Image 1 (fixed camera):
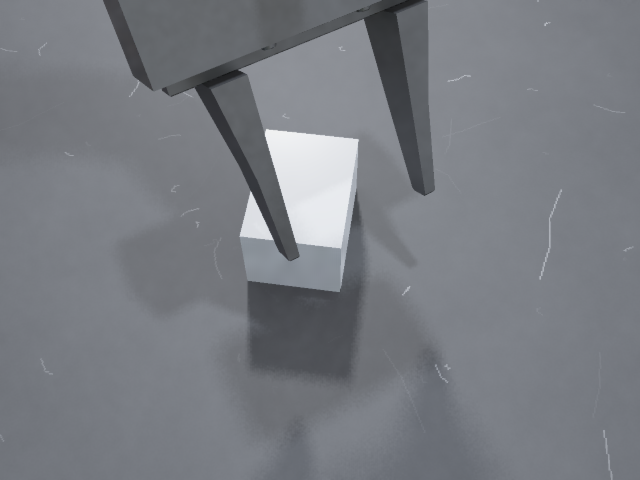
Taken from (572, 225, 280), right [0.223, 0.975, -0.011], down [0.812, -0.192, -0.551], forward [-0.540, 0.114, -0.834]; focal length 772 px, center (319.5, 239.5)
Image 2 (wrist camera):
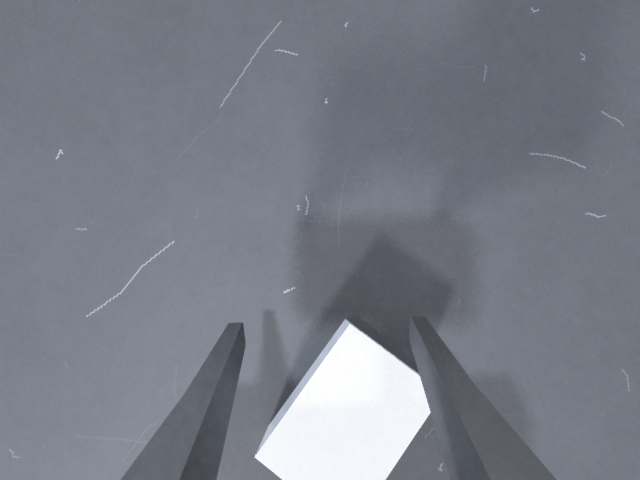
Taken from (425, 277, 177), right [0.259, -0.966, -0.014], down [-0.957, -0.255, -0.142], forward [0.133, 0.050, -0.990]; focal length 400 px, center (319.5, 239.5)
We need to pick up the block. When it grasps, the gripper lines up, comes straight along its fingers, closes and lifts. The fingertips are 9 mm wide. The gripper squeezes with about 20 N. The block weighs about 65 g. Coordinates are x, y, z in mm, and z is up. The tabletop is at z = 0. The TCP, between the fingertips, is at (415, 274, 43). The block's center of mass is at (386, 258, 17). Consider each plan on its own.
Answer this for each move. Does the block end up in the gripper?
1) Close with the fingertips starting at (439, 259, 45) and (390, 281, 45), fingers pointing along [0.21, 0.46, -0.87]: No
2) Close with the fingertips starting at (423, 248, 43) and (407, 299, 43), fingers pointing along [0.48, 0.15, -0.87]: No
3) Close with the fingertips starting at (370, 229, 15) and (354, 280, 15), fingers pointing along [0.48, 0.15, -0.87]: No
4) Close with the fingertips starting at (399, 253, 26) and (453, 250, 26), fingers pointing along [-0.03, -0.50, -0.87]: No
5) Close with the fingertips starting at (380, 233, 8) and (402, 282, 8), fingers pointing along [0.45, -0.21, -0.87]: Yes
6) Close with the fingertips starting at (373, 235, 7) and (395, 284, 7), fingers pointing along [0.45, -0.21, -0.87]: Yes
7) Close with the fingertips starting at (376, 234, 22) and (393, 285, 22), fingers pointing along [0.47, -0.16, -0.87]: Yes
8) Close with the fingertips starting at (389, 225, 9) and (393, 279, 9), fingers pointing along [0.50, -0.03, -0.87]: No
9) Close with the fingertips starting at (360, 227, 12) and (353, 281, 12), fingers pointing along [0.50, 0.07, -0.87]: No
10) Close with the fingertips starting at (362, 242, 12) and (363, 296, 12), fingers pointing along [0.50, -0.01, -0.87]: No
